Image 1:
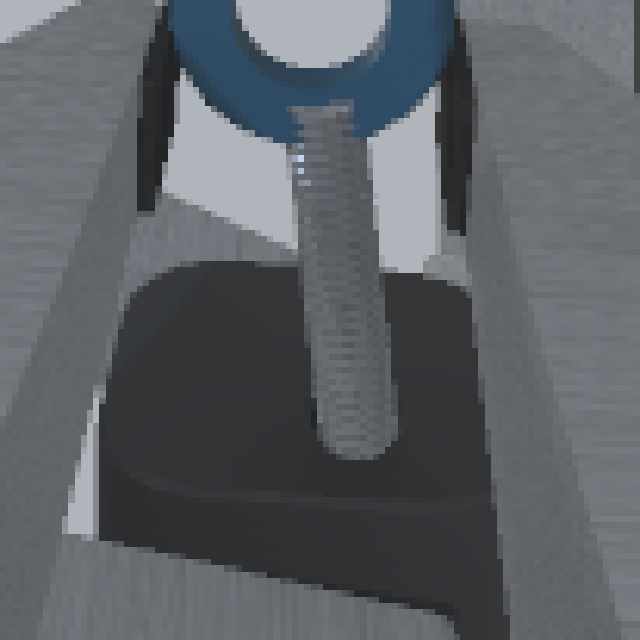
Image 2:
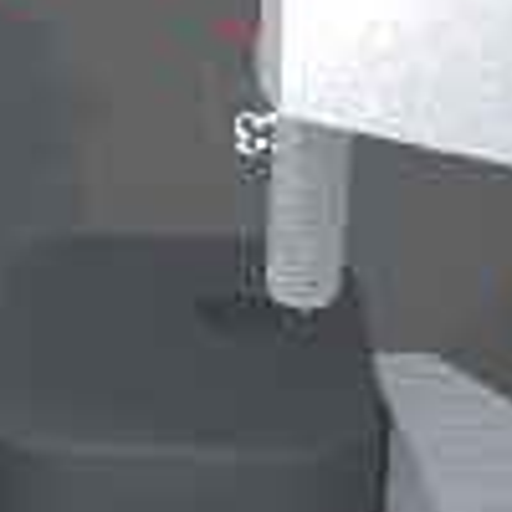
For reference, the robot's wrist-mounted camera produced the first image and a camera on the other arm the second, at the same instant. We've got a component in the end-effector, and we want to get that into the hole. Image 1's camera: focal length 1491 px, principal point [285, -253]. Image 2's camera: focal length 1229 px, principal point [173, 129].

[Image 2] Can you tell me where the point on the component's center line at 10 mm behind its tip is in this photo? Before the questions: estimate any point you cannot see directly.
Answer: [309, 182]
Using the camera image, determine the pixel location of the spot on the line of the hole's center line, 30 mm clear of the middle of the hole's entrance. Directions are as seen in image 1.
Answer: [379, 55]
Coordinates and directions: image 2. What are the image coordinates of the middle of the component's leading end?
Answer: [302, 288]
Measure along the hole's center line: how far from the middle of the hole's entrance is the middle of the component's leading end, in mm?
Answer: 1.7 mm
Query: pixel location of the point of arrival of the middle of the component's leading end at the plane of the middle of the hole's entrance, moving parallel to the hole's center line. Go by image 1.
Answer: [357, 453]
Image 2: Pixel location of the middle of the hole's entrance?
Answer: [242, 306]
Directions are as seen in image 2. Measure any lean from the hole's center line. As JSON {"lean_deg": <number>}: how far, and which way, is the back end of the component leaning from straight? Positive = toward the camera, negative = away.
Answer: {"lean_deg": 9.0}
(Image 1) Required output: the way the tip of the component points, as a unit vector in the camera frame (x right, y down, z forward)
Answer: [0.11, 0.97, 0.21]
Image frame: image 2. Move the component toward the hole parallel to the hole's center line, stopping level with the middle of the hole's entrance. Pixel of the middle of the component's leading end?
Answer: [301, 307]
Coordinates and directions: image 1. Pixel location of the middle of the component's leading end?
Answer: [359, 433]
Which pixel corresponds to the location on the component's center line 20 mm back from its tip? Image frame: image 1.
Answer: [332, 190]
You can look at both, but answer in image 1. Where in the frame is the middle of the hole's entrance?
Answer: [354, 412]
